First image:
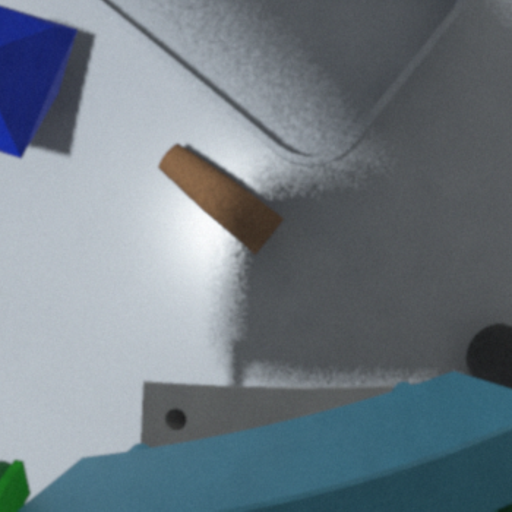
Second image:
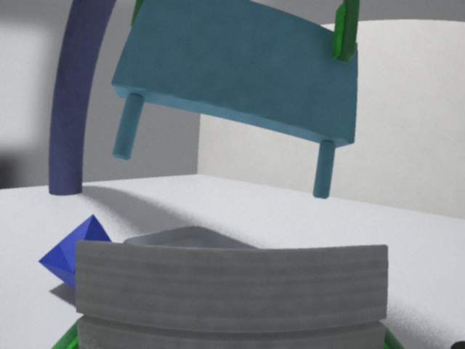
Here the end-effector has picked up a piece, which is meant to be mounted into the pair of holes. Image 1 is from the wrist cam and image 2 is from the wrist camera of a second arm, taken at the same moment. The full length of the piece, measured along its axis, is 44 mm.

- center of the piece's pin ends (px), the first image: (272, 428)
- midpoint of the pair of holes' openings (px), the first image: (288, 424)
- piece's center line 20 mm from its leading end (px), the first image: (276, 462)
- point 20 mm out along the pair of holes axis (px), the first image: (273, 433)
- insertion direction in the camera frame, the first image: [0.18, 0.40, 0.90]
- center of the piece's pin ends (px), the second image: (227, 180)
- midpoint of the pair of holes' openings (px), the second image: (230, 249)
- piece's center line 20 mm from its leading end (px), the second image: (243, 92)
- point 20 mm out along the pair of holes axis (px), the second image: (232, 154)
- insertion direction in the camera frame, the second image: [-0.01, 0.97, -0.24]
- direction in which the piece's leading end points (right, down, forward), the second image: [-0.18, 0.98, -0.08]
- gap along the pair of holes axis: 14.4 mm
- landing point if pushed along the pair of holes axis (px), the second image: (225, 249)
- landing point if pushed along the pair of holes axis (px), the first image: (283, 422)
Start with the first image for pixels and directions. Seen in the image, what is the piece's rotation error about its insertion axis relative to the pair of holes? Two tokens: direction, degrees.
anticlockwise 14
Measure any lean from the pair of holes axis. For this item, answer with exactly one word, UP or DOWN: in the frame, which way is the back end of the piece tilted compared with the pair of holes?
DOWN
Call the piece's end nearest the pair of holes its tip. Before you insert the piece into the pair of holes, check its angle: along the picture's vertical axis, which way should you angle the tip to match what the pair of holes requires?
Down
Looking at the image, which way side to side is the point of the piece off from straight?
Left
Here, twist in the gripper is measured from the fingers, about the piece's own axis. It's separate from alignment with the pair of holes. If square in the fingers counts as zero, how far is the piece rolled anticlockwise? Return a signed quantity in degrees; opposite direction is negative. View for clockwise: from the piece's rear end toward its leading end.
15
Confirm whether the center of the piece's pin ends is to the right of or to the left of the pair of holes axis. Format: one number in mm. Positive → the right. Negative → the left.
-1.0
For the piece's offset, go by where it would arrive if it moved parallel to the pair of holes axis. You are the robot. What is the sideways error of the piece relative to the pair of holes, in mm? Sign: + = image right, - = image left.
-1.0 mm
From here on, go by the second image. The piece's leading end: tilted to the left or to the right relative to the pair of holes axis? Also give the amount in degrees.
9° left
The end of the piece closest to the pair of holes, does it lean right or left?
It leans left.
